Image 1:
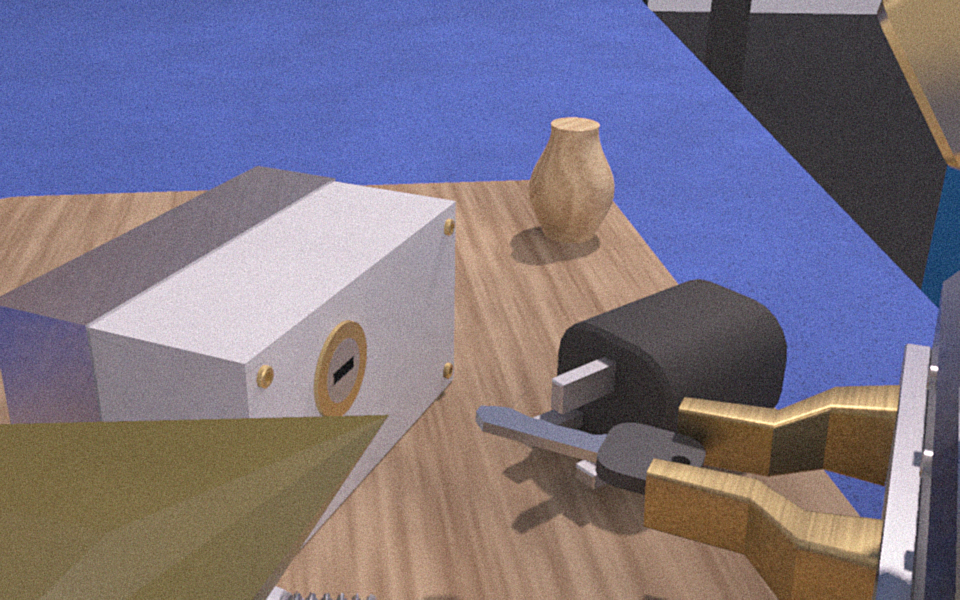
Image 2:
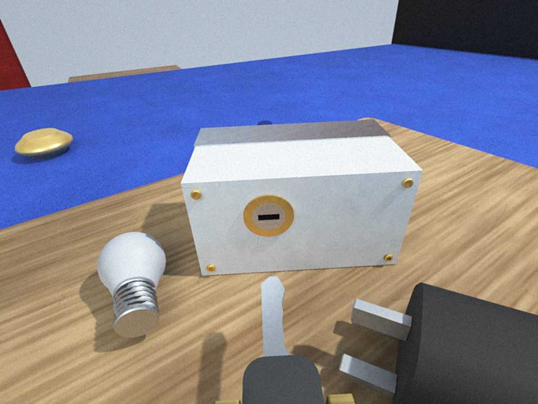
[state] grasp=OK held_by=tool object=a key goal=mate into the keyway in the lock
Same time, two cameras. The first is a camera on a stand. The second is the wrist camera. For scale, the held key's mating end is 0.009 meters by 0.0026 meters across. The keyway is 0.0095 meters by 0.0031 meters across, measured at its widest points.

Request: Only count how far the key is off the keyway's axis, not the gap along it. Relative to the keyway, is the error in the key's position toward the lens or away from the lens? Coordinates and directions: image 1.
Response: Away from the lens
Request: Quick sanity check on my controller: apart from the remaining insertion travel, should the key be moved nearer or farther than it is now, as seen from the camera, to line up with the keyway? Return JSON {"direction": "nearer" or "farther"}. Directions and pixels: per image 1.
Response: {"direction": "nearer"}
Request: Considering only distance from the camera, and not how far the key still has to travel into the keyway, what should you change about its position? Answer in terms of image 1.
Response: Move it closer to the camera
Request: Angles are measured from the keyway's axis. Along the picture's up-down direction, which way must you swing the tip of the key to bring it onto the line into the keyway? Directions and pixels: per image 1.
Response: Downward
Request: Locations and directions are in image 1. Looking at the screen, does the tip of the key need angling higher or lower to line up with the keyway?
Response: Lower
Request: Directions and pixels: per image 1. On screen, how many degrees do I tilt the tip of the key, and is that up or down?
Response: 2°, down
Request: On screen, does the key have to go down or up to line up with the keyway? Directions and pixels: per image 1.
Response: Up
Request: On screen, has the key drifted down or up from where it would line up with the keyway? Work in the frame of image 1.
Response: Down
